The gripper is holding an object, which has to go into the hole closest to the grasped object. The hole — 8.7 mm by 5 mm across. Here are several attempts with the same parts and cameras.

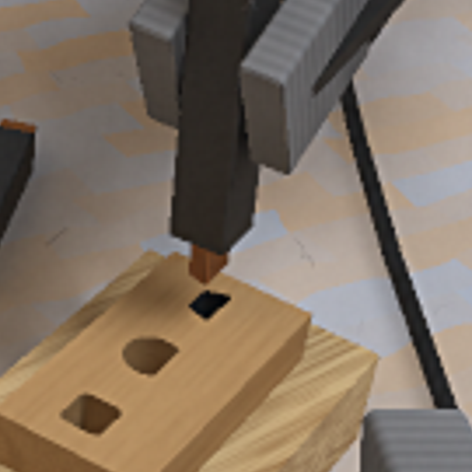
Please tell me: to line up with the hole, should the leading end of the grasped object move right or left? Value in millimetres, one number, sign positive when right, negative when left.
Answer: 1.2
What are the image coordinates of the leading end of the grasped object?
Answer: [206, 270]
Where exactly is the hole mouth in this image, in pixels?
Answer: [208, 303]
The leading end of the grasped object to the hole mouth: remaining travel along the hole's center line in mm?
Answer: 8.8 mm

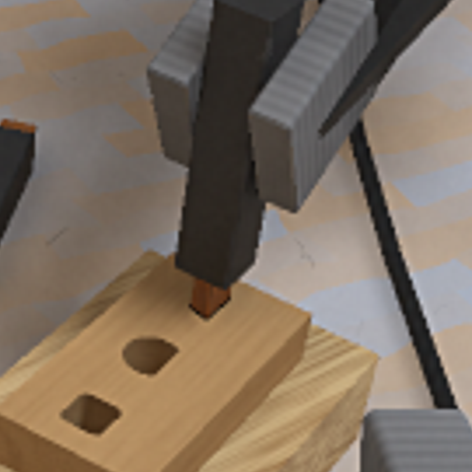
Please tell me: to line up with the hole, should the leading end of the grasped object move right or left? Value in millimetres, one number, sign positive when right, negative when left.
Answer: 0.0
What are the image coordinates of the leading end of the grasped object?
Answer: [208, 302]
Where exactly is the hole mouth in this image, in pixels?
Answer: [208, 303]
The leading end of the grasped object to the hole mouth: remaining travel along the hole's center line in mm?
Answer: 0.1 mm

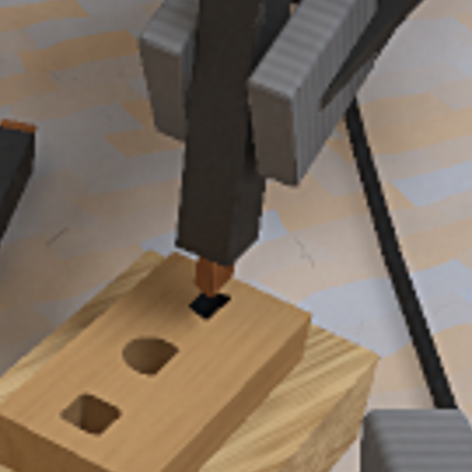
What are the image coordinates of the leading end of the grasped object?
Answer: [212, 282]
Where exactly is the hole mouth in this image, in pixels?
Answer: [208, 303]
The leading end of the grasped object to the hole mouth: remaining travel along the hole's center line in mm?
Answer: 6.6 mm

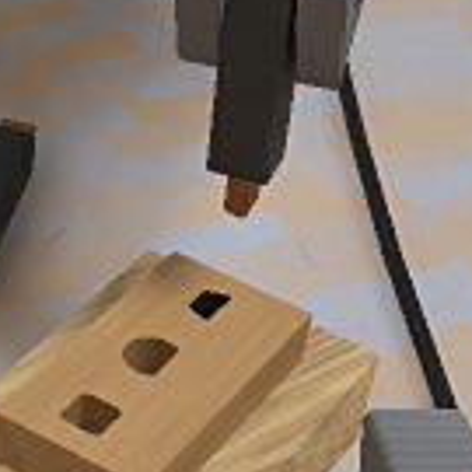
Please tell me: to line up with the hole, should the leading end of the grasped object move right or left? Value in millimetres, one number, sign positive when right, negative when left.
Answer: -2.5
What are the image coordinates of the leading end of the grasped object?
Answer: [240, 205]
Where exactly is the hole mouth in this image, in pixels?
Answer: [208, 303]
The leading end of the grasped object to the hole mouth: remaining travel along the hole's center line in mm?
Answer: 18.1 mm

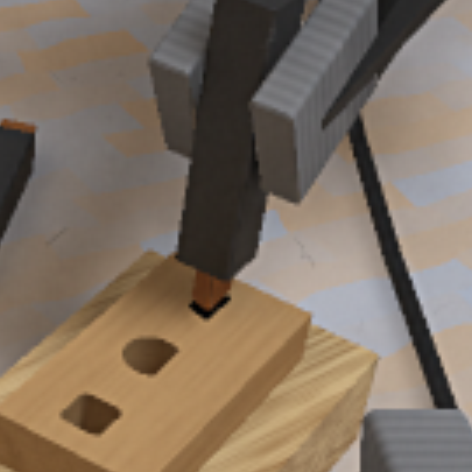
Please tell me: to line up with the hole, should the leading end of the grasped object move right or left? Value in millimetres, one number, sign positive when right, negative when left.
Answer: 0.0
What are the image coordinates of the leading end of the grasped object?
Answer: [209, 295]
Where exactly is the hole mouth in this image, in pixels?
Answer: [208, 303]
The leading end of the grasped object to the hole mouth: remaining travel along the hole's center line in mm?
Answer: 1.6 mm

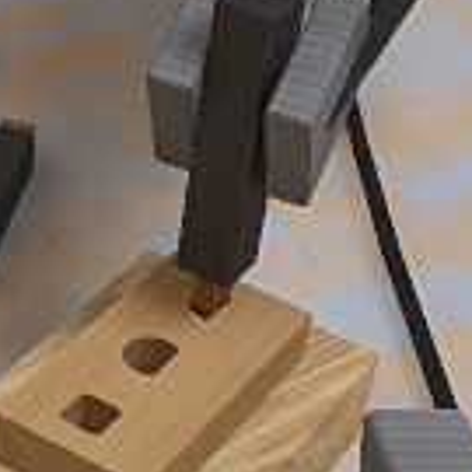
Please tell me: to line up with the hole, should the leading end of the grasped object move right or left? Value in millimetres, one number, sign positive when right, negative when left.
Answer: -0.2
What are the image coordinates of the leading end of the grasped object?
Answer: [209, 301]
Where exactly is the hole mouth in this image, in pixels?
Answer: [208, 303]
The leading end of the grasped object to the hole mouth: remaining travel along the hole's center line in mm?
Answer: 0.5 mm

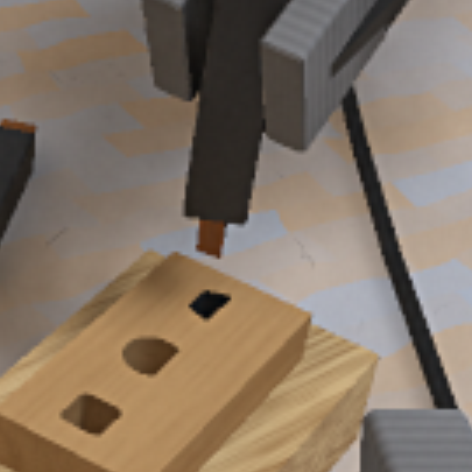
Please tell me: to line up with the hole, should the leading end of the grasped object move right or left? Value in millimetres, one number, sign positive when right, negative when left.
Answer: 1.5
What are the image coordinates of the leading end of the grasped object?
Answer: [209, 243]
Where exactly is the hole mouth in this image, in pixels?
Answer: [208, 303]
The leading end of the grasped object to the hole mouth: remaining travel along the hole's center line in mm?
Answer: 11.3 mm

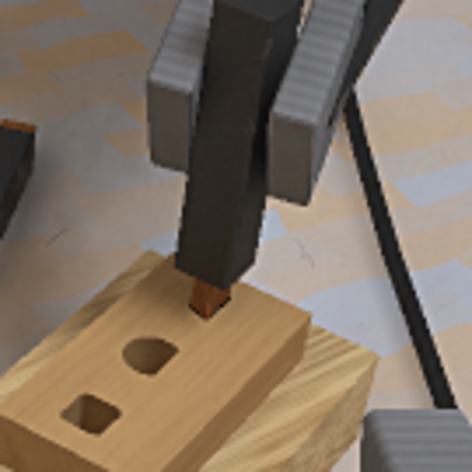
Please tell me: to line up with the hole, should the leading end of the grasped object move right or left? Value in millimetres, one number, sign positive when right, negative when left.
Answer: 0.0
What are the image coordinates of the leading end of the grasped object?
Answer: [207, 303]
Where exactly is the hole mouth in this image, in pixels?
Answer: [208, 303]
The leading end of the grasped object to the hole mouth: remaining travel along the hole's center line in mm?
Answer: 0.2 mm
